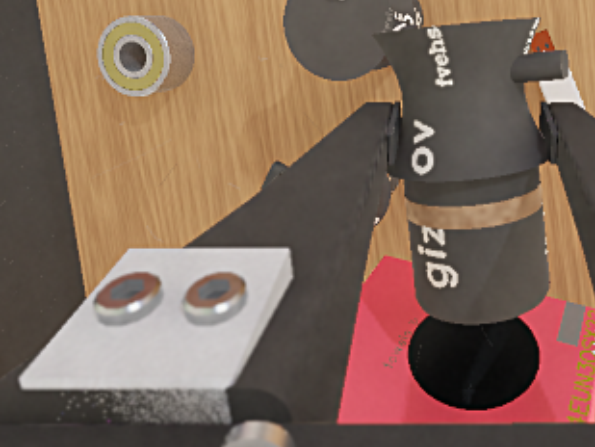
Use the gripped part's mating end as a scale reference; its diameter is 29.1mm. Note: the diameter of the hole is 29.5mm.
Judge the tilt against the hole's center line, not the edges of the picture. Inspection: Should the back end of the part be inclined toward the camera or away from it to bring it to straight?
The back end should be inclined 17° toward the camera.
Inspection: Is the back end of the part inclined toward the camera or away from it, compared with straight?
The back end is inclined 17° away from the camera.
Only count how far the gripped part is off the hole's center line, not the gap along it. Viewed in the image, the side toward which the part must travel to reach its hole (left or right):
Left
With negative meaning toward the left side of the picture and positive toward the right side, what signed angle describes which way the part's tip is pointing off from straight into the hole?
+7°
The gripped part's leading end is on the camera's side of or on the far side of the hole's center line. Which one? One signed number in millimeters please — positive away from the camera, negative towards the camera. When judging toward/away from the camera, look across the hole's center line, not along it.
1.0
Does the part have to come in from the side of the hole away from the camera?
Yes
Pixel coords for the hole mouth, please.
[473, 350]
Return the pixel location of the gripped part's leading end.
[482, 291]
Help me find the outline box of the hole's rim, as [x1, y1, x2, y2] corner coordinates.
[407, 301, 539, 410]
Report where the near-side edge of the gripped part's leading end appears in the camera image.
[480, 324]
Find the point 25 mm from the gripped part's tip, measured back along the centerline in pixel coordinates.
[471, 177]
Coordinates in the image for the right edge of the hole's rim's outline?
[539, 352]
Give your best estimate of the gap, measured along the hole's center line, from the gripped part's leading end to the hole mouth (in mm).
15.2
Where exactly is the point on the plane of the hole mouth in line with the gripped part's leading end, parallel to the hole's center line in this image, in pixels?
[481, 346]
